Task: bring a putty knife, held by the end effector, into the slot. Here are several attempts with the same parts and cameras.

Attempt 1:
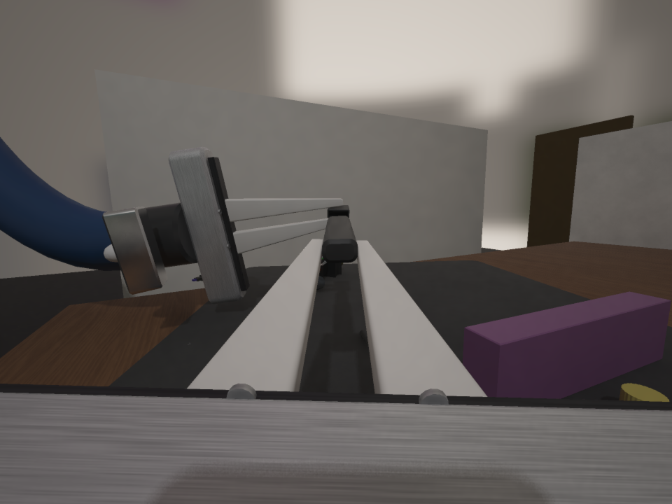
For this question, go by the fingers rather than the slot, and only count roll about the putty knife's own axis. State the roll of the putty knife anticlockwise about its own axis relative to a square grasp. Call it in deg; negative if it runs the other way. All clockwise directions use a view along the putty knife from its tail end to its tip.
4

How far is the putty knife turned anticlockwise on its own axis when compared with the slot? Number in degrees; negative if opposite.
3

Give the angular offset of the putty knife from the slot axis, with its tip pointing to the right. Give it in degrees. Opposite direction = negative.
-1

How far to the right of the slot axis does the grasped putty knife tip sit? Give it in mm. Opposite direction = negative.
-0.1

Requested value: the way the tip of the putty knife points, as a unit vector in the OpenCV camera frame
[-0.01, -0.24, 0.97]

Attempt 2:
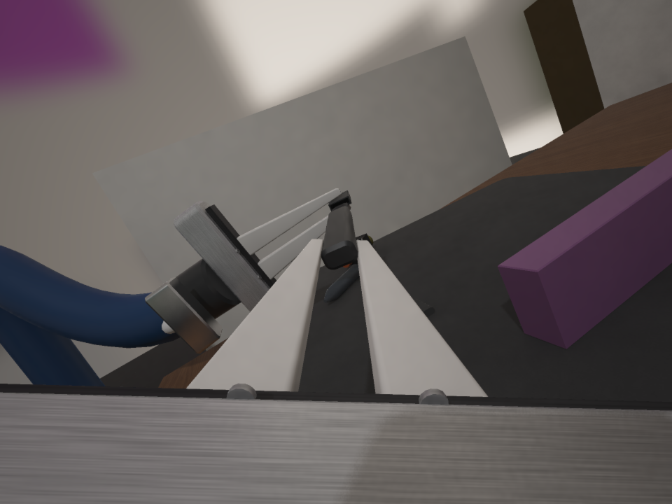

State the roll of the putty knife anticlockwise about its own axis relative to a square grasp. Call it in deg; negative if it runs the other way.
26

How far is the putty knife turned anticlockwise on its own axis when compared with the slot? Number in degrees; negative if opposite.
0

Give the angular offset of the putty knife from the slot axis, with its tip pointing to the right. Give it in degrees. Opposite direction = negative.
0

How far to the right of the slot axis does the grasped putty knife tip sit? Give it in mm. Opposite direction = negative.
0.3

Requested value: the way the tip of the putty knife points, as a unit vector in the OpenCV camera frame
[0.01, -0.33, 0.94]

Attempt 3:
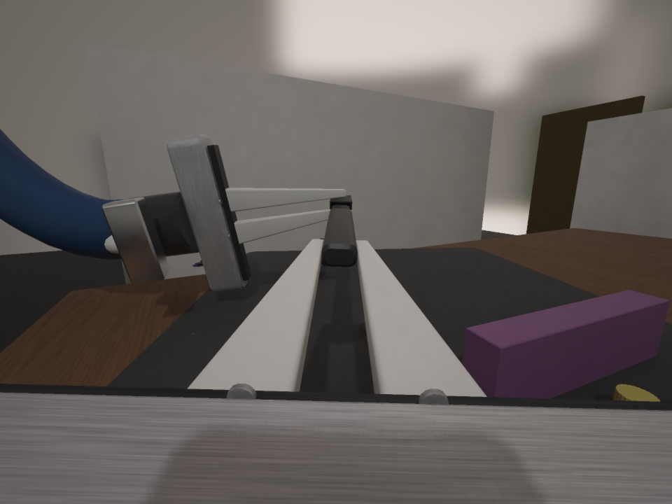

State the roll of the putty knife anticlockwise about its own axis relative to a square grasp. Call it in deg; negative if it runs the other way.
0

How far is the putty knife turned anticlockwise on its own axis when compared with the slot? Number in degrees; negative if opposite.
0

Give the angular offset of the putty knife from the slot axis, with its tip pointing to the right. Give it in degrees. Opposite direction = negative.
0

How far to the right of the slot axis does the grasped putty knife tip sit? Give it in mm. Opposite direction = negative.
0.0

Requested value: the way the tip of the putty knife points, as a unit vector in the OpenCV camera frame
[0.01, -0.33, 0.94]

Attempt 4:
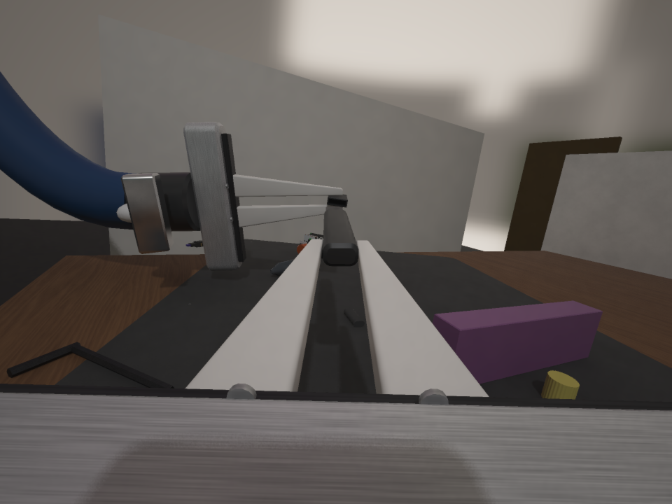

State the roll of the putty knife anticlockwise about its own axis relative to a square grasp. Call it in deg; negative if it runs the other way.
0

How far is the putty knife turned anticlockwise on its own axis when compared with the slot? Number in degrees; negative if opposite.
7

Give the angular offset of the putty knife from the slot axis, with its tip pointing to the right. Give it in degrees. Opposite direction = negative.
-2

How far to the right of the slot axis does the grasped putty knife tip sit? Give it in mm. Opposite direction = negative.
-3.2

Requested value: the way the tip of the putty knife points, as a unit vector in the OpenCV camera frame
[-0.04, -0.32, 0.95]

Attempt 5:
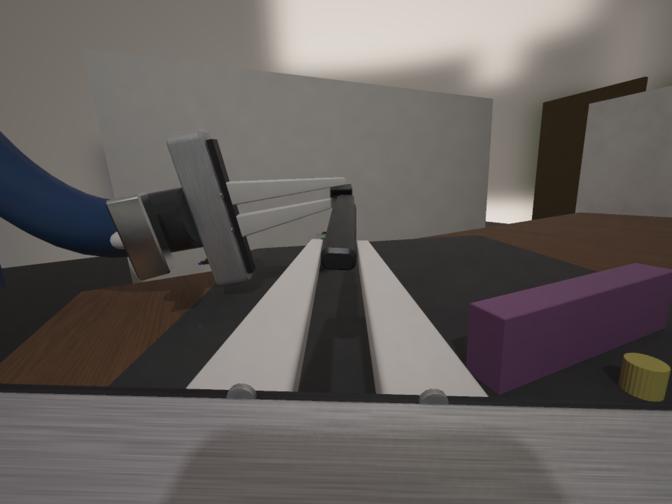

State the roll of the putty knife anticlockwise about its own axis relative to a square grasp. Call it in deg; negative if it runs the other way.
0

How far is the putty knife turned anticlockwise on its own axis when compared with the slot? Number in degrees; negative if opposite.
-2

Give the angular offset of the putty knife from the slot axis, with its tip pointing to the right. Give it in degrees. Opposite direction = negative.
3

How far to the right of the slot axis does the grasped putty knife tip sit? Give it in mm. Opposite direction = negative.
4.5

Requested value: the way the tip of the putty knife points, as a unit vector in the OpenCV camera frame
[0.05, -0.41, 0.91]

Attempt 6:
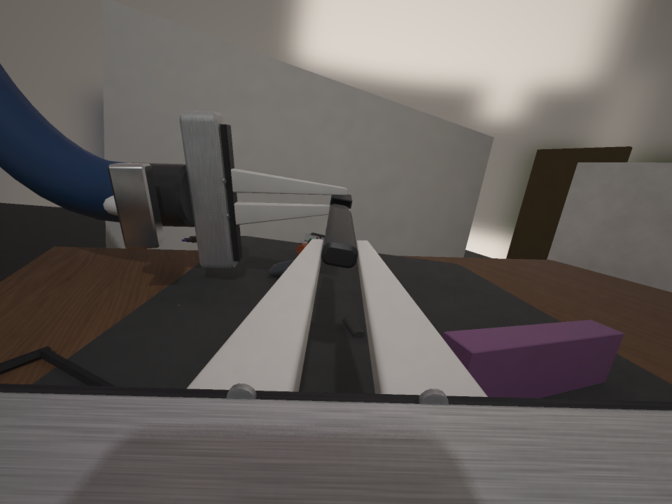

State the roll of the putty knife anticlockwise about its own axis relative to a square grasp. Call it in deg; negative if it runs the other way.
-9

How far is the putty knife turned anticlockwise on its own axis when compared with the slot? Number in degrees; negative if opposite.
0

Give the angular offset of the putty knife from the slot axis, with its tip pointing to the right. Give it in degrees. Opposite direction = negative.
0

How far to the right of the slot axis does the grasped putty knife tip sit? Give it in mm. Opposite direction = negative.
-0.9

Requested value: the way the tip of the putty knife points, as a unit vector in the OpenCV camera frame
[0.00, -0.33, 0.94]

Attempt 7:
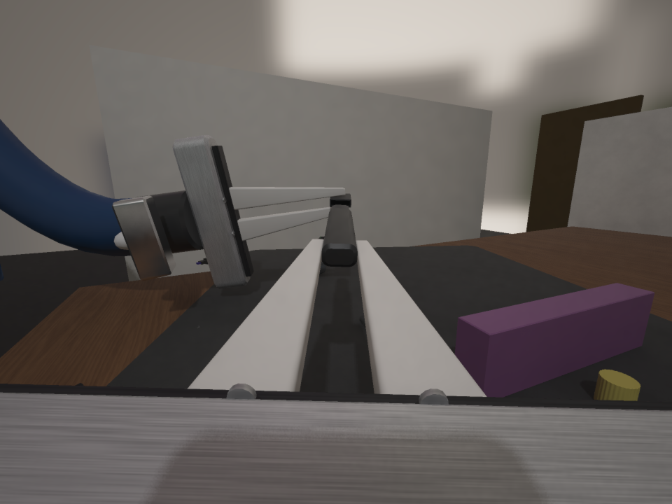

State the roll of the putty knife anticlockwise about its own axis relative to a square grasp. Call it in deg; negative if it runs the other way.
0

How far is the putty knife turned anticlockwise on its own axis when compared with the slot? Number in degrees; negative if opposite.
0

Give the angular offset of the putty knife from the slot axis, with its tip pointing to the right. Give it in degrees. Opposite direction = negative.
0

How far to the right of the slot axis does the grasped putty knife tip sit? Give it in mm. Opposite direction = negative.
0.0

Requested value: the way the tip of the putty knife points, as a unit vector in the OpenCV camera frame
[0.01, -0.33, 0.94]

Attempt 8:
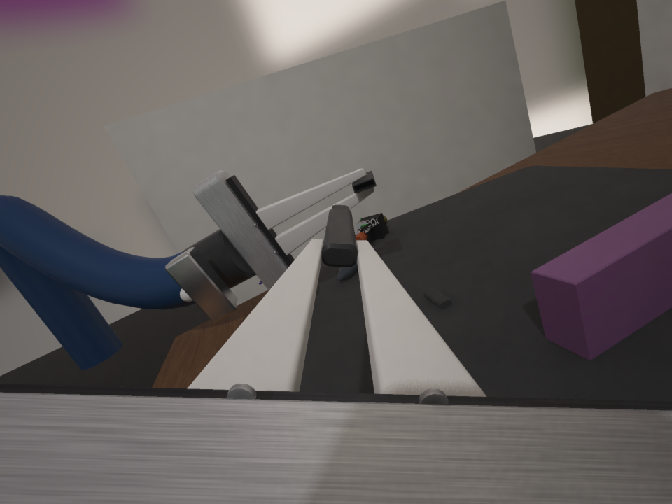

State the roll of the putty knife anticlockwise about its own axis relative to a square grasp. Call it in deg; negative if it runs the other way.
-1

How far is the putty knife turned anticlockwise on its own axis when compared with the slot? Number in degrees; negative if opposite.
-23

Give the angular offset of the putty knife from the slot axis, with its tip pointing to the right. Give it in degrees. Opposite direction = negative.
-2

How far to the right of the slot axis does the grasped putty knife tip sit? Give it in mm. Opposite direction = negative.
-21.3

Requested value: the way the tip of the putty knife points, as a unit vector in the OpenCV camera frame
[0.01, -0.33, 0.94]
